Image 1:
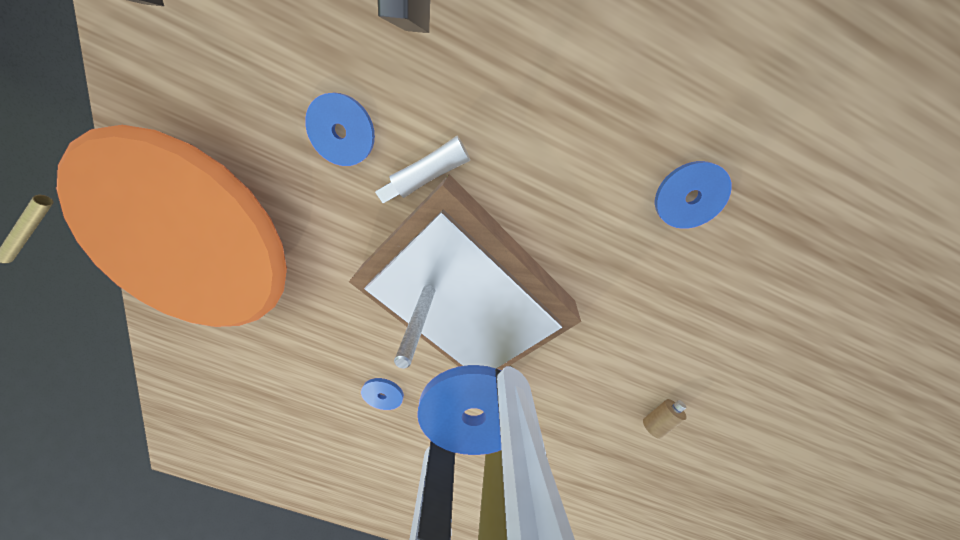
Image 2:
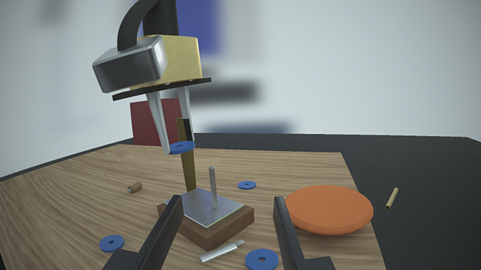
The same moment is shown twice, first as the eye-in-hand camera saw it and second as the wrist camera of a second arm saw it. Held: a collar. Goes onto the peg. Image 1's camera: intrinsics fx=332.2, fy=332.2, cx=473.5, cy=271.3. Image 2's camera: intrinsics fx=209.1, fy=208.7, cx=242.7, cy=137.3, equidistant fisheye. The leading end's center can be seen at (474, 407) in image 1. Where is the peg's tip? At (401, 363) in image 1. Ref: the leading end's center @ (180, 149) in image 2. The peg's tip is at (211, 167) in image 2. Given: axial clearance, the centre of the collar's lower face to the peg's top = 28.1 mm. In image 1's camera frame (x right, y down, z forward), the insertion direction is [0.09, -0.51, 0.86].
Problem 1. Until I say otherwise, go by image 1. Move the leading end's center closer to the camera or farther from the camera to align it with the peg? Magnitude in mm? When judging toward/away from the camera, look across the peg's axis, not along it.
19.6 mm farther

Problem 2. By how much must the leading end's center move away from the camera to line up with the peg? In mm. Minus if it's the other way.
19.6

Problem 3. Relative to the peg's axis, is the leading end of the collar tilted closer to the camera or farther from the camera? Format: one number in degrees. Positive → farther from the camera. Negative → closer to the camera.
6

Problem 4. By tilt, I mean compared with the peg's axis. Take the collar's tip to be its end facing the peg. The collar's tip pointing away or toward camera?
away

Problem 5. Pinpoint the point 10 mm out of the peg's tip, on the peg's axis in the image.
(394, 382)

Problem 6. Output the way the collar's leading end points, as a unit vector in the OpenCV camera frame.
[0.00, -0.43, 0.90]

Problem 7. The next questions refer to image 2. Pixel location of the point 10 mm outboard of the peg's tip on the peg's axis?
(210, 159)

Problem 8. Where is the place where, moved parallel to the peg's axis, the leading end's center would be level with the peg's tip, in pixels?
(183, 171)

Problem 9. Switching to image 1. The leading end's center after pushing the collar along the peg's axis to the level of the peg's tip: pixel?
(480, 347)

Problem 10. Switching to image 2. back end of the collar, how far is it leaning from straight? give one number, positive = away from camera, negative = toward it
-4°

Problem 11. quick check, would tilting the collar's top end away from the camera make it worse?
no

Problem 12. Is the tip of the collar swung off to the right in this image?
Yes.

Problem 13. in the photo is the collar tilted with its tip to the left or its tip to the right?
right
